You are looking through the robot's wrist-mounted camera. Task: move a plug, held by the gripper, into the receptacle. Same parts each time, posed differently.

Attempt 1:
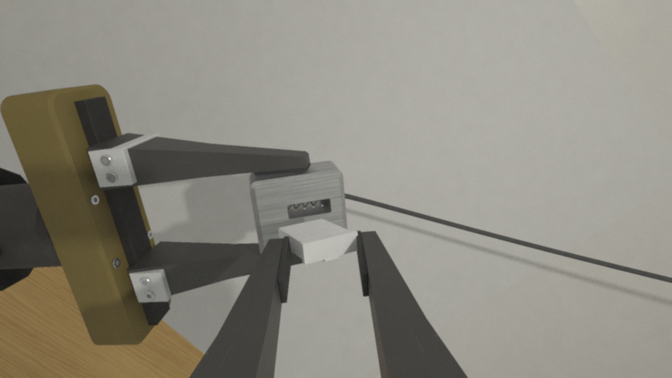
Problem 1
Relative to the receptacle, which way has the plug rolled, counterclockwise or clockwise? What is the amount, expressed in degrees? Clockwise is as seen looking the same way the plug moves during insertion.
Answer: Clockwise, 3 deg
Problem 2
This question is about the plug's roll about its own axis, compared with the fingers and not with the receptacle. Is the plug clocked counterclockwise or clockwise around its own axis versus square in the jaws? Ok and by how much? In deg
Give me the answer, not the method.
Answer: Counterclockwise, 1 deg
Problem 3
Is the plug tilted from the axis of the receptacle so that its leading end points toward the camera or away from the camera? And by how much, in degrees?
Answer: Away, 5 deg
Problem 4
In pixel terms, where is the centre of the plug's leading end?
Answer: [301, 230]

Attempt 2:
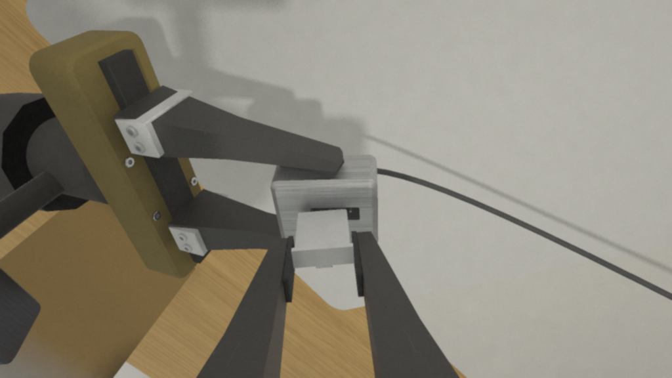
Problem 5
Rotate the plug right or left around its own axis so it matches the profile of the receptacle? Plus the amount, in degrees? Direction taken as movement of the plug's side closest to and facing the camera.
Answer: 0 deg
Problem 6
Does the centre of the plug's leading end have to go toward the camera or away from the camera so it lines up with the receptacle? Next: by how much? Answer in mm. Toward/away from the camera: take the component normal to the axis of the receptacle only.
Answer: Toward, 0.8 mm
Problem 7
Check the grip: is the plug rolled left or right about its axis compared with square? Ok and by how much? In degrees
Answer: 0 deg
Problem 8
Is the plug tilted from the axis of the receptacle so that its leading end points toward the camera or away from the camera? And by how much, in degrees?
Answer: Away, 13 deg
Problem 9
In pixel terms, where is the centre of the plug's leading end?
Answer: [322, 217]

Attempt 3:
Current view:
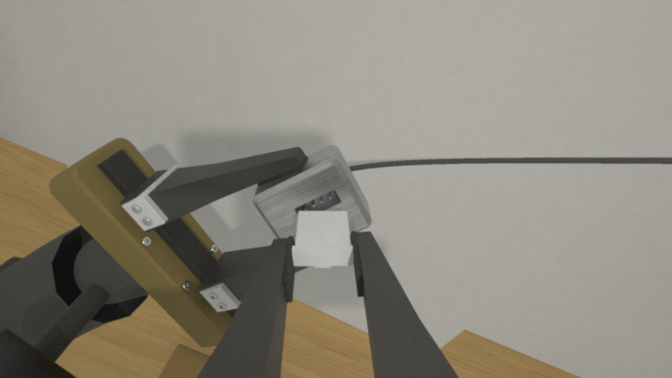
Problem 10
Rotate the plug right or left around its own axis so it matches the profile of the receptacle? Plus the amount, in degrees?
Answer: Left, 28 deg
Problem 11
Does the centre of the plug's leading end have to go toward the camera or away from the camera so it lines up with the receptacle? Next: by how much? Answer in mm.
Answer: Away, 1.2 mm
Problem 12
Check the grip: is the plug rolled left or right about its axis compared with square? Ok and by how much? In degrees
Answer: Right, 5 deg
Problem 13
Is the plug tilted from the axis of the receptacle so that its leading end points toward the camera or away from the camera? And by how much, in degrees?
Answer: 0 deg
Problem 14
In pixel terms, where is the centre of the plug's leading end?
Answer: [322, 217]

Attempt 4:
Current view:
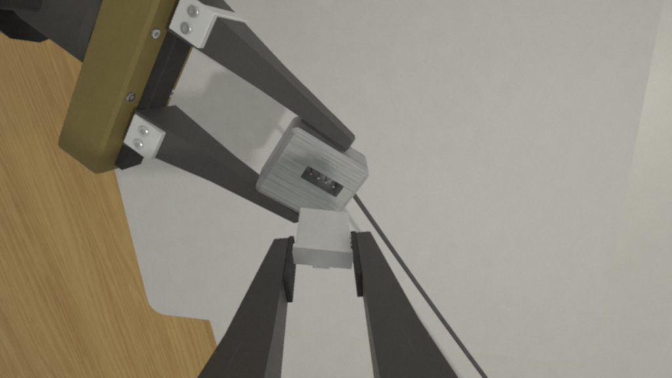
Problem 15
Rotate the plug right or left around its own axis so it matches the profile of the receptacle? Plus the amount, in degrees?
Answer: Right, 26 deg
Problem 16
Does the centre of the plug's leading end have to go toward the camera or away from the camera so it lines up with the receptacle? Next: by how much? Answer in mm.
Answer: Toward, 1.4 mm
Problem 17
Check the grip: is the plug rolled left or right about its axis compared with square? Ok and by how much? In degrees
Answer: Right, 11 deg
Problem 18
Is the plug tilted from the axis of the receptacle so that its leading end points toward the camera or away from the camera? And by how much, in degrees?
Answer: 0 deg
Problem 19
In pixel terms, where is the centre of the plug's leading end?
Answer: [323, 216]

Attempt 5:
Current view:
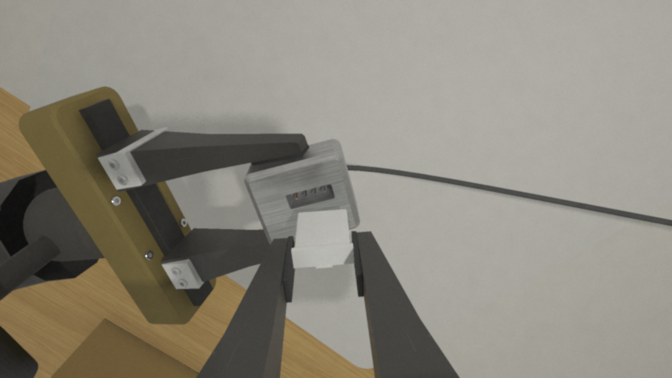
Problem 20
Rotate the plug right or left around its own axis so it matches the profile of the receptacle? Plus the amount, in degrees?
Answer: Left, 11 deg
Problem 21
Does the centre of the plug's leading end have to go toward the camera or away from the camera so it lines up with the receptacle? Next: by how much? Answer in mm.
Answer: Toward, 4.3 mm
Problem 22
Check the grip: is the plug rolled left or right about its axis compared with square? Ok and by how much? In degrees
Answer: 0 deg
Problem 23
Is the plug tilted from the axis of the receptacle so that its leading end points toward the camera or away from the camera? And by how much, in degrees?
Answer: 0 deg
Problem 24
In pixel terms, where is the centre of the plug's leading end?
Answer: [322, 217]

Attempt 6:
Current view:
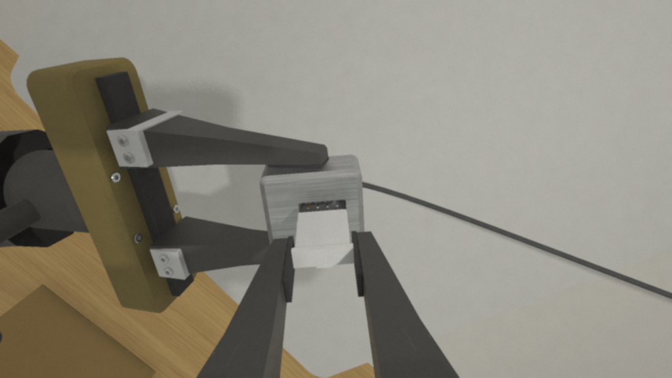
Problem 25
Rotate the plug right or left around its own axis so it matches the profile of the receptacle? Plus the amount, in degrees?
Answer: 0 deg
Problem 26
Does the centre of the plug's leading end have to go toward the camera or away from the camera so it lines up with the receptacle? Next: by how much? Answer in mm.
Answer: 0.0 mm
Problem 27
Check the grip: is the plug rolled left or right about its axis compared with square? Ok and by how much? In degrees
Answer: 0 deg
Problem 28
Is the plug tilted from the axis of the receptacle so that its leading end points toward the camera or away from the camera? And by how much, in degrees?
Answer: 0 deg
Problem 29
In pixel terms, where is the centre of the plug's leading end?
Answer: [322, 217]

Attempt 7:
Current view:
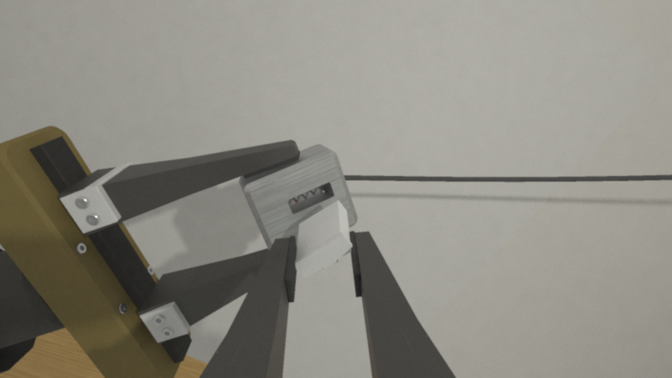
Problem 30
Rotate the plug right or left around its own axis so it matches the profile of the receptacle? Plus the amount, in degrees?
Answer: Right, 17 deg
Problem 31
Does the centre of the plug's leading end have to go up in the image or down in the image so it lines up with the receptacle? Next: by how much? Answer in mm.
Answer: Up, 4.9 mm
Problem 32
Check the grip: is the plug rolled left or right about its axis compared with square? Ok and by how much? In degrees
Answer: Left, 30 deg
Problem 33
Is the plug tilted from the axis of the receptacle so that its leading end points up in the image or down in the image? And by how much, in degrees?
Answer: Up, 10 deg
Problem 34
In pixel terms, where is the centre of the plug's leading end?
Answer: [322, 217]

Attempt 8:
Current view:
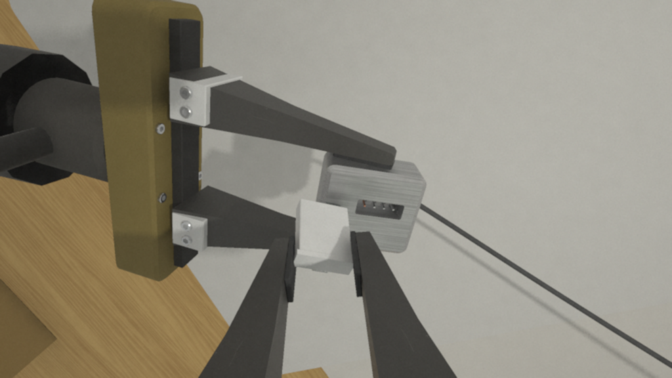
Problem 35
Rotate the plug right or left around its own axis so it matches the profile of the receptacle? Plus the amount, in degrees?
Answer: Left, 8 deg
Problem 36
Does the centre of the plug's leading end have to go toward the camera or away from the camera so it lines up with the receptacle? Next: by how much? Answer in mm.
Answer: Away, 8.8 mm
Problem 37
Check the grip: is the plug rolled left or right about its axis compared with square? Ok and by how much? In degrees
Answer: Right, 22 deg
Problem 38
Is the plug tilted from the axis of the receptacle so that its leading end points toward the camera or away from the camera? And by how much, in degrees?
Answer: Toward, 17 deg
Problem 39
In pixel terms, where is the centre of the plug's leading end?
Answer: [321, 208]
